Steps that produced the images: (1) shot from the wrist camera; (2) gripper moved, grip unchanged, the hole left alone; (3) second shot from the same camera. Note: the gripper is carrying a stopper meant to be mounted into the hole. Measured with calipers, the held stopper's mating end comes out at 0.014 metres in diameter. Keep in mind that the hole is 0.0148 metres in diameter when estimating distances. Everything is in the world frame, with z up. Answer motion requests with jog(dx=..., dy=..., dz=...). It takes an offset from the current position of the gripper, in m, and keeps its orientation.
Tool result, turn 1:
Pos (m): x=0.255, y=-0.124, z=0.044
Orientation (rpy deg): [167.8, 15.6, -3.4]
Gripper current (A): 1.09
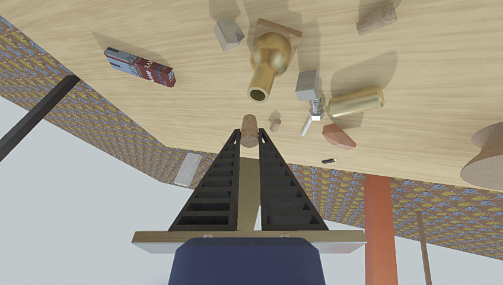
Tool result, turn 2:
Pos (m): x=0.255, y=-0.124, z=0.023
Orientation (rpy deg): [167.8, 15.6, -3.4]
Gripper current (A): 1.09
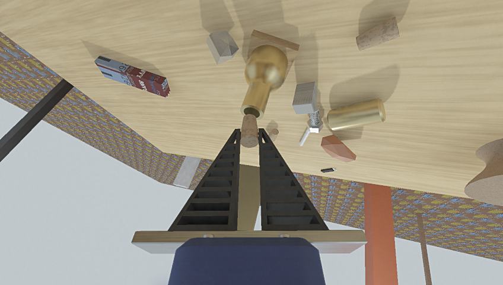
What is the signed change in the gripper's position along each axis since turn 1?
x=0.000, y=0.000, z=-0.021

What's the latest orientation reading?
[167.8, 15.6, -3.4]

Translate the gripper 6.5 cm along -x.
jog(dx=-0.065, dy=0.000, dz=0.000)
